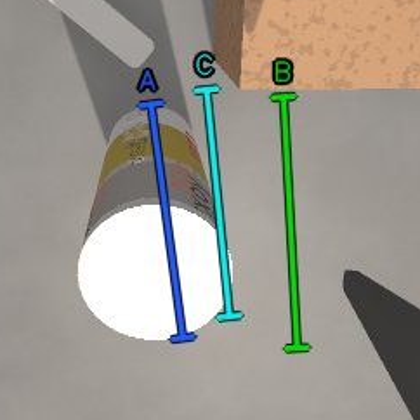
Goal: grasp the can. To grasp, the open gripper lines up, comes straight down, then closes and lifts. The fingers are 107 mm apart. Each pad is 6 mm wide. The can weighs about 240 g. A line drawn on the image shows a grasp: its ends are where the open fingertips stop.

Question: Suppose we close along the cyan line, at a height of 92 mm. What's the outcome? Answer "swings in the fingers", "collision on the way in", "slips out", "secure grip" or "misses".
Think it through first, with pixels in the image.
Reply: Open fingertips: (206, 89) and (229, 316)
Way in: clear.
The fingers overlap it by 42 mm from their tips.
They meet a corner or a slope.
That's too steep for friction to hold.
Answer: slips out
